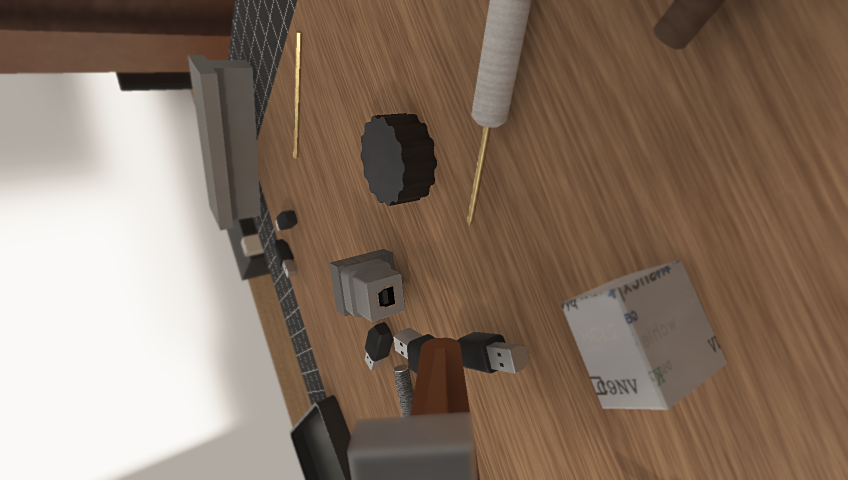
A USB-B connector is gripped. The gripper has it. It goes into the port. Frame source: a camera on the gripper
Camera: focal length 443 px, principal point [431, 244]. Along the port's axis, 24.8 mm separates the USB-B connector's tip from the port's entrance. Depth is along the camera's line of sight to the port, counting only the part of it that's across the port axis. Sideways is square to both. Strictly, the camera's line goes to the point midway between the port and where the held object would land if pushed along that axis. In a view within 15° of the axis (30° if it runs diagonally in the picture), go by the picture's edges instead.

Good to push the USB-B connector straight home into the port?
No. Shift the USB-B connector 11.1 mm toward the top of the picture. Then slide it straight in.
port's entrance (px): [386, 297]
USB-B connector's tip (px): [402, 339]
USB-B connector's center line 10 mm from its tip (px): [416, 349]
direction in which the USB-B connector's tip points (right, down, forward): [-0.57, -0.17, 0.80]
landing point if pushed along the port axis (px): [372, 319]
